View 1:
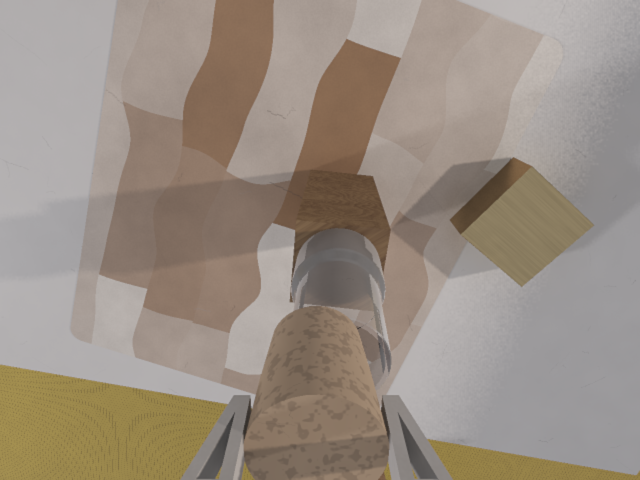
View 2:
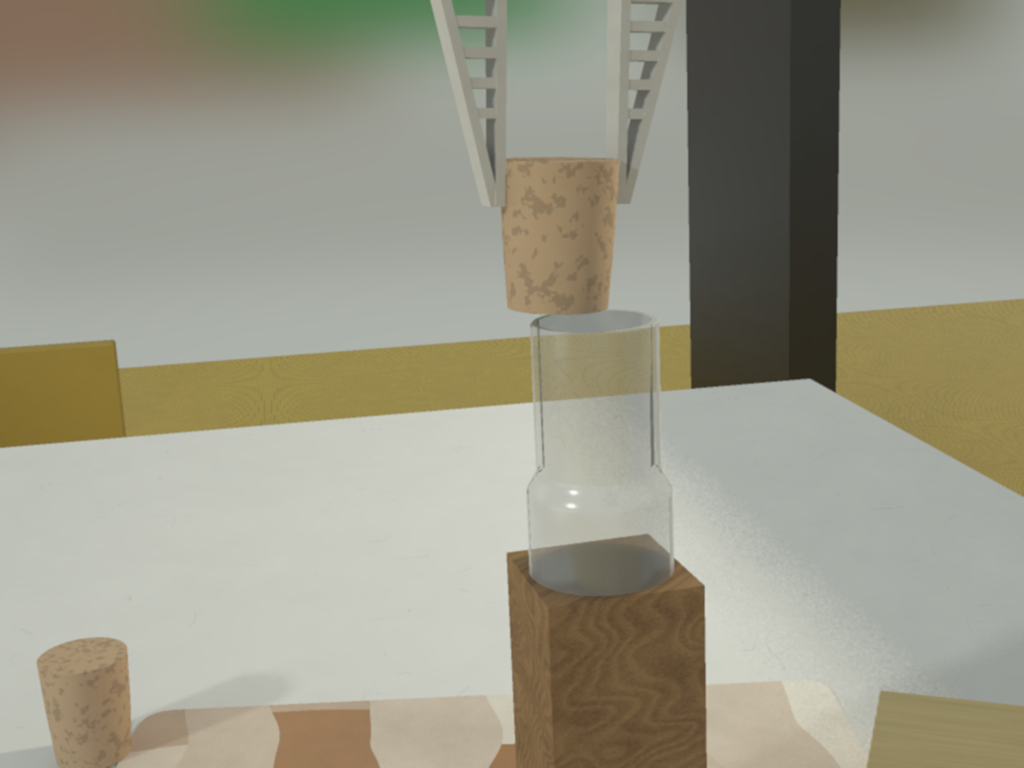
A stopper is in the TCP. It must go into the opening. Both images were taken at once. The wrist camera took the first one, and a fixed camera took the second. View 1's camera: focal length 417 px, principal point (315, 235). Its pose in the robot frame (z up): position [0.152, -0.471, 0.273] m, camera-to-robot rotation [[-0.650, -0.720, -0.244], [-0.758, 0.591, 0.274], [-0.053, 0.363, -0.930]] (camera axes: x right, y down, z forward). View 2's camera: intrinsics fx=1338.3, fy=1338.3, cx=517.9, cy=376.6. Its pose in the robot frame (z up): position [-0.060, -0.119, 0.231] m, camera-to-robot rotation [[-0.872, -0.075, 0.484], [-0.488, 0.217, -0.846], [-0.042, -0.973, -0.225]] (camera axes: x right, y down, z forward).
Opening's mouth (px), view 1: (337, 362)
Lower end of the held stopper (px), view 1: (316, 344)
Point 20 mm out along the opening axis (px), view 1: (337, 412)
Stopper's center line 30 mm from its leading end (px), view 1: (316, 424)
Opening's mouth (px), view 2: (594, 320)
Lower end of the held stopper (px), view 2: (557, 307)
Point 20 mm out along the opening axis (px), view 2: (591, 242)
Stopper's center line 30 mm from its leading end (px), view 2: (558, 189)
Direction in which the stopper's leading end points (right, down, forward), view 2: [0.00, 0.98, 0.20]
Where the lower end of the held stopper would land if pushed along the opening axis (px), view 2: (557, 317)
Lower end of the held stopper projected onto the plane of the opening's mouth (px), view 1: (316, 338)

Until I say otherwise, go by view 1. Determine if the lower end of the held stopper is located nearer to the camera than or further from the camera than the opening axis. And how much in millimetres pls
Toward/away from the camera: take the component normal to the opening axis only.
Nearer, 8.3 mm

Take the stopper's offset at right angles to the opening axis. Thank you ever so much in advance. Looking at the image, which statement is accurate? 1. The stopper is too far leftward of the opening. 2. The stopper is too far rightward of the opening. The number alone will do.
1

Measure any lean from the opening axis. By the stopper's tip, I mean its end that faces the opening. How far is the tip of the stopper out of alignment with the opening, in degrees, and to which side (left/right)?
3 degrees, left

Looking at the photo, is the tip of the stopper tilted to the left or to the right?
To the left.

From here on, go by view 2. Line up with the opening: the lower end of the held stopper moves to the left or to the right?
Right

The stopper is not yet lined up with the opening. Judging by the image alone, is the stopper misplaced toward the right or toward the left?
Toward the left
